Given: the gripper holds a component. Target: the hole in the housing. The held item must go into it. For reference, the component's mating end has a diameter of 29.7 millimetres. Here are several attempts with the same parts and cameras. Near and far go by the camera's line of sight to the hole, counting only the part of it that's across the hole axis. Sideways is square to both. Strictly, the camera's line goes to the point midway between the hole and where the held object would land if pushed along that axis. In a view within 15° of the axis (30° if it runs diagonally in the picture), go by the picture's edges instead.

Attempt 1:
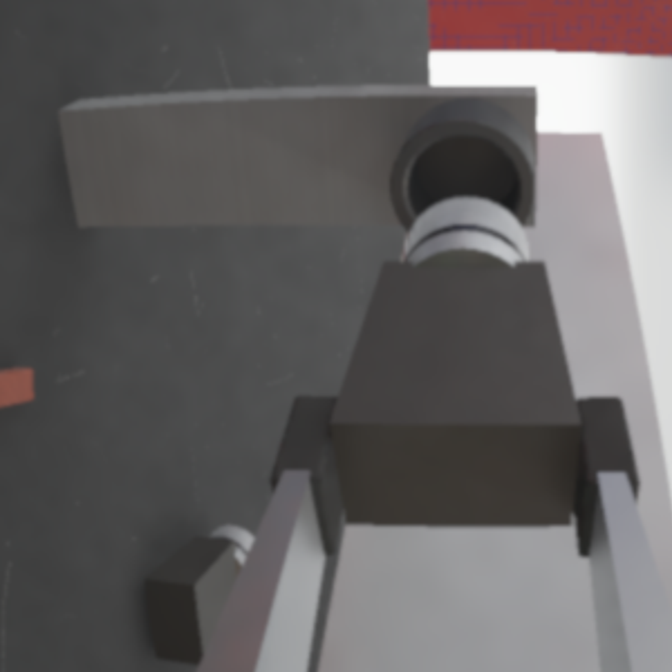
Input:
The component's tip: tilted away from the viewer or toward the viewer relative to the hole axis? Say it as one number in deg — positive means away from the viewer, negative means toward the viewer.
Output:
-4
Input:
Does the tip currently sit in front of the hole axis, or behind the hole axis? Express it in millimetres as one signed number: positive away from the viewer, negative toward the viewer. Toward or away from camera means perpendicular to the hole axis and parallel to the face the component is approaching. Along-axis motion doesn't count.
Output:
5.4
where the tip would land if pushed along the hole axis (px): (473, 211)

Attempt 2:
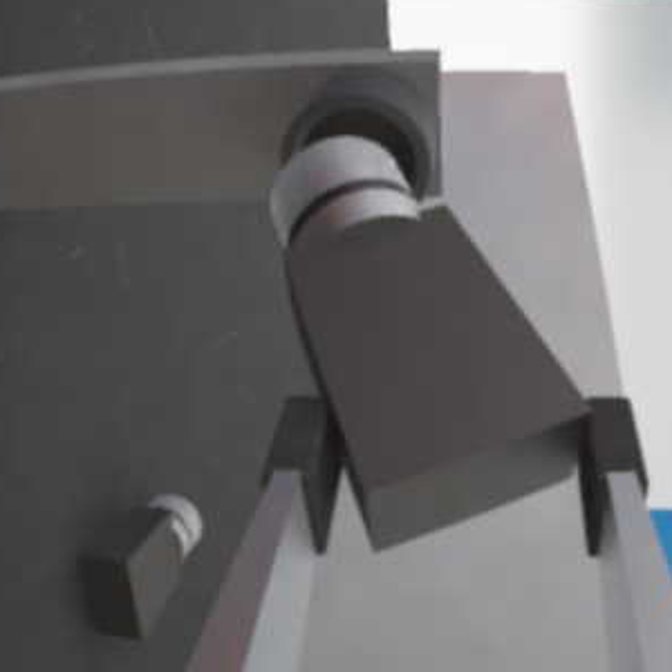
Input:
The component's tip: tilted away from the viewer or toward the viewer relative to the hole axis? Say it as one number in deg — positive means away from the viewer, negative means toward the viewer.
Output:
-6
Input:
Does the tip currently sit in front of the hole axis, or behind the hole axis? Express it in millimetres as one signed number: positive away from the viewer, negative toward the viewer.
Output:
-5.6
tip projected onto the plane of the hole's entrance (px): (352, 143)

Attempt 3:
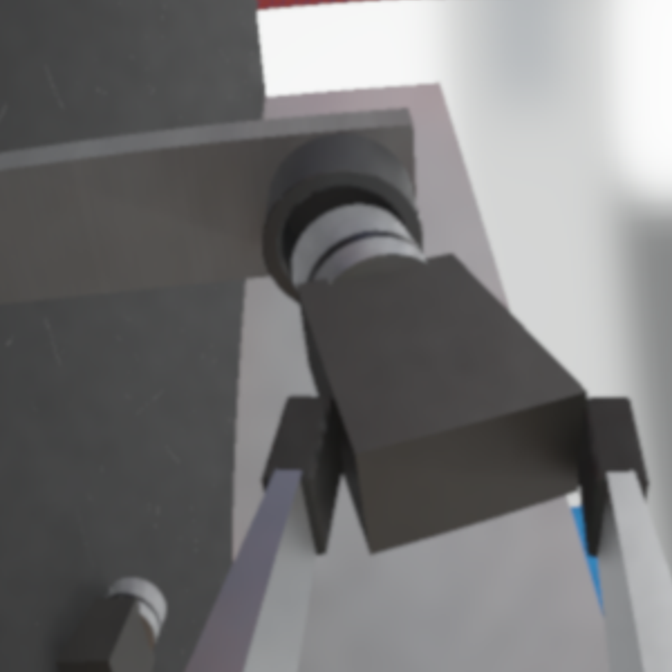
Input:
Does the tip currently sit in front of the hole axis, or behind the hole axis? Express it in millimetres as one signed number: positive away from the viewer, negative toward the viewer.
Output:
1.1
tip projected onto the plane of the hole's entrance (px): (350, 250)

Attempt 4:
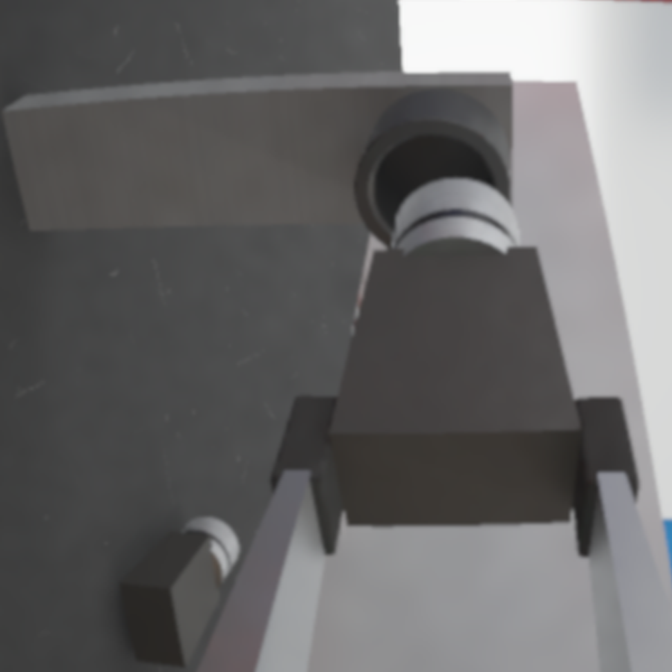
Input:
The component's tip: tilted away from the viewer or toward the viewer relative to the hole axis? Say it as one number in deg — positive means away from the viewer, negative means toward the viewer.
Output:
-4
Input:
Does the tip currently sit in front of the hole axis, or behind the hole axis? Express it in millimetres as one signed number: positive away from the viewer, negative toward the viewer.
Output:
3.3
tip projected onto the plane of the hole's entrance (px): (457, 208)

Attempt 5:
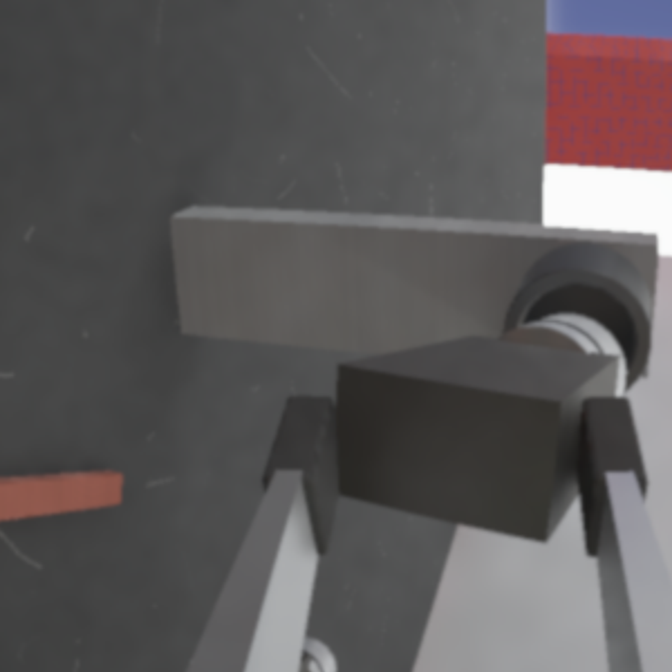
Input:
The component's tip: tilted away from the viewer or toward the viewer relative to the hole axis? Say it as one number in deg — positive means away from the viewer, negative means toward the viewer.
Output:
12
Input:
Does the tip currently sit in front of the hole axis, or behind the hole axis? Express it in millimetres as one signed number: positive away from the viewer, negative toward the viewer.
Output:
3.2
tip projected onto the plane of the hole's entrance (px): (573, 351)

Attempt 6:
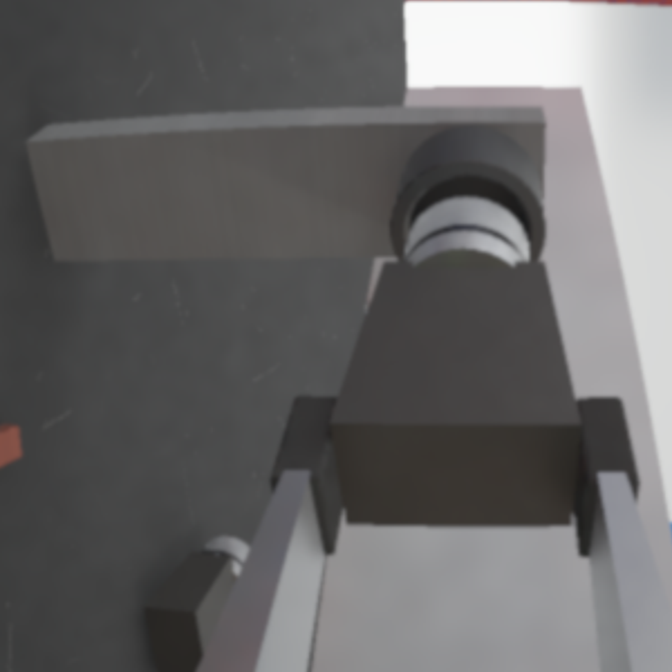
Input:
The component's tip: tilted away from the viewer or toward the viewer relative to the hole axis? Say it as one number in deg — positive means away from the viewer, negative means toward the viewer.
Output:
0
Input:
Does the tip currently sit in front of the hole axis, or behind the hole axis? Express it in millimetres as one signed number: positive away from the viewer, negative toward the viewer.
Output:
0.0
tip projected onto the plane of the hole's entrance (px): (468, 233)

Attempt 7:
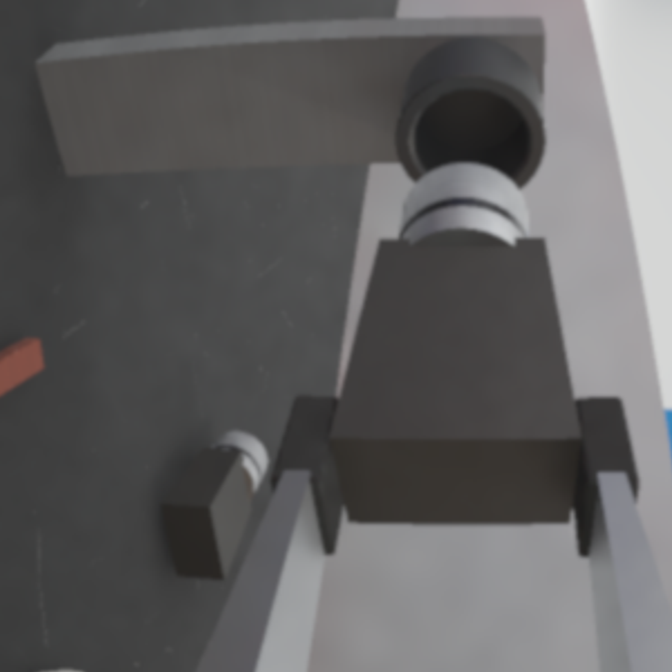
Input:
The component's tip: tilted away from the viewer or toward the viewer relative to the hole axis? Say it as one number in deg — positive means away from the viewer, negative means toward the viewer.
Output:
0
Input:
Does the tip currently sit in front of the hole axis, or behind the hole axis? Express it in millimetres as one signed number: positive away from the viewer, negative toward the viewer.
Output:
3.9
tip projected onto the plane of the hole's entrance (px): (467, 156)

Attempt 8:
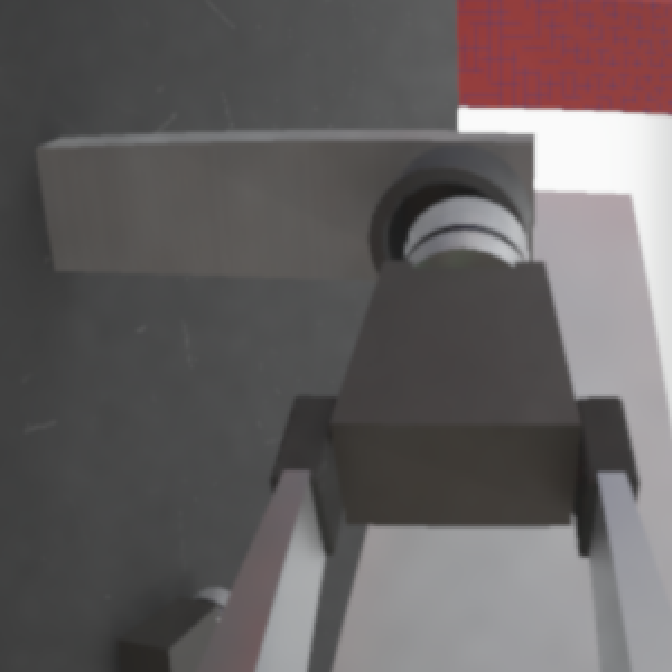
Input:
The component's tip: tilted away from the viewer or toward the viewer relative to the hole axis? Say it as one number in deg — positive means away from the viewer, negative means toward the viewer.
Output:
-6
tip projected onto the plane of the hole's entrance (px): (468, 245)
